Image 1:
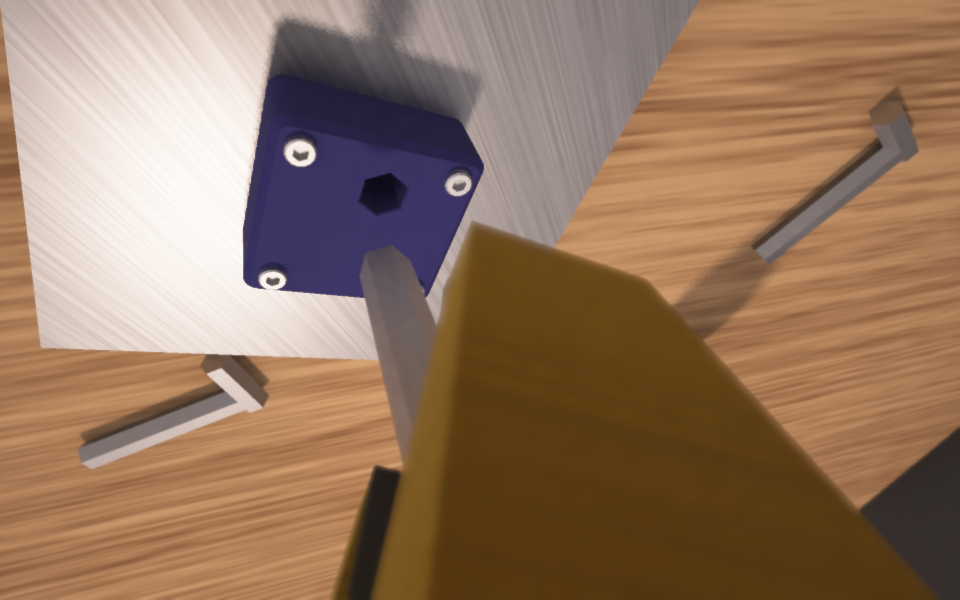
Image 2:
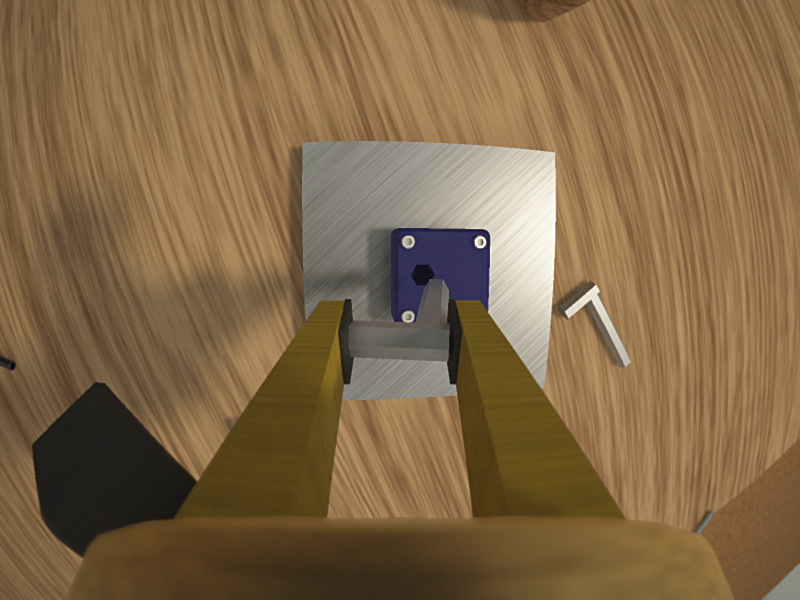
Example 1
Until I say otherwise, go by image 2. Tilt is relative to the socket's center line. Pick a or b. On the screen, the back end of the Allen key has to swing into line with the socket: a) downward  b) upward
b

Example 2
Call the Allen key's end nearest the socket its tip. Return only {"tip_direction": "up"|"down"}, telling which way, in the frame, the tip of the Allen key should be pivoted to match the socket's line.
{"tip_direction": "down"}

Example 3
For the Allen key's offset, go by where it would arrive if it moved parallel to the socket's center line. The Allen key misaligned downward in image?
Yes

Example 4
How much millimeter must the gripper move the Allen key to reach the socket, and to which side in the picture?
1.7 mm to the left

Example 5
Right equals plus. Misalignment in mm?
1.7 mm

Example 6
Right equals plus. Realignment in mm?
-1.7 mm

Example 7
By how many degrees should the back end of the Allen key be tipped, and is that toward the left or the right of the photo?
13°, toward the right.

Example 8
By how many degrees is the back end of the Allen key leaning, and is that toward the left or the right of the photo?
13°, toward the left.

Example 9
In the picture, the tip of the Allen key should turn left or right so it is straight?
left
